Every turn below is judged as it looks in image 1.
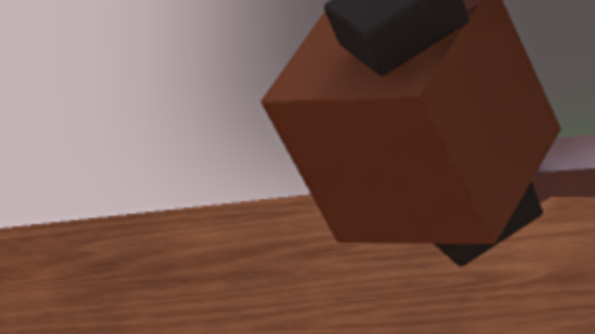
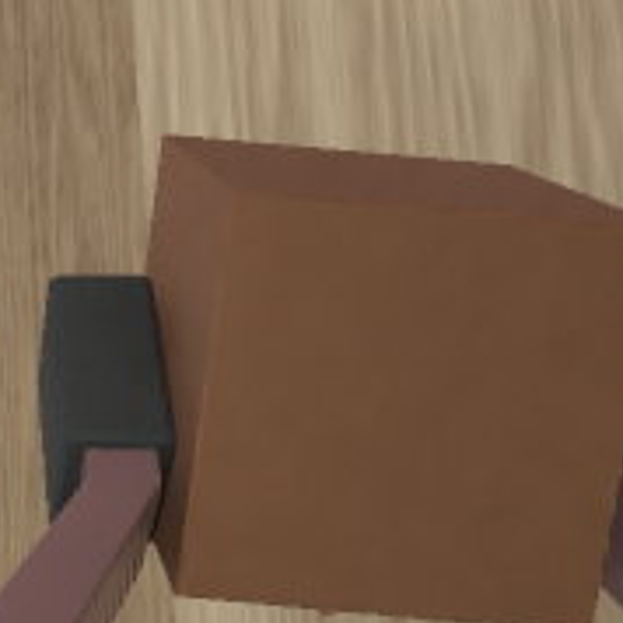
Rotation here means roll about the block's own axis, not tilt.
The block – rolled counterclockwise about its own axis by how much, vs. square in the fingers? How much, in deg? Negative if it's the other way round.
4.7
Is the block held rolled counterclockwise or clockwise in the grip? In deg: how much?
counterclockwise, 4.7°
